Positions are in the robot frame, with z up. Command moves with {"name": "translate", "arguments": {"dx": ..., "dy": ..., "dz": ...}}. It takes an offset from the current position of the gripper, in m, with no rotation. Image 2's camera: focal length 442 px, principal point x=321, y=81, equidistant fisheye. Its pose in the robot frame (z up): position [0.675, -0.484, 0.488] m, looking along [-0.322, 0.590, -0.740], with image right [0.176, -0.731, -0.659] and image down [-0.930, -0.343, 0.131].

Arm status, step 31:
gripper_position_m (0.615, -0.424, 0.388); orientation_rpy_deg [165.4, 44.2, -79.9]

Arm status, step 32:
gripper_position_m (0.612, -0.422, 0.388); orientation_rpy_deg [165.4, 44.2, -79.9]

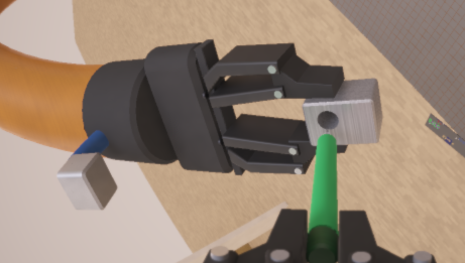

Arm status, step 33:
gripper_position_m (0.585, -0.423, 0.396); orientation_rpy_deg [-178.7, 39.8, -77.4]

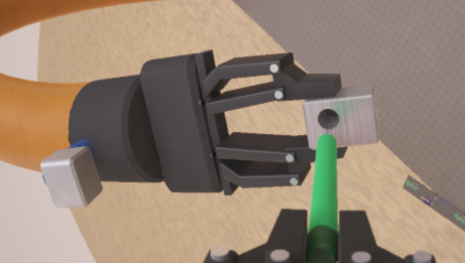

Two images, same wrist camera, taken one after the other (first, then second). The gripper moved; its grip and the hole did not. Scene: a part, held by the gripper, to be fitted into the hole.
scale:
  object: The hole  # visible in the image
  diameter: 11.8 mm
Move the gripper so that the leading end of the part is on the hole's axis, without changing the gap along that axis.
{"name": "translate", "arguments": {"dx": 0.007, "dy": 0.001, "dz": 0.000}}
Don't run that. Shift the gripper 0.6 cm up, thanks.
{"name": "translate", "arguments": {"dx": 0.000, "dy": 0.000, "dz": 0.006}}
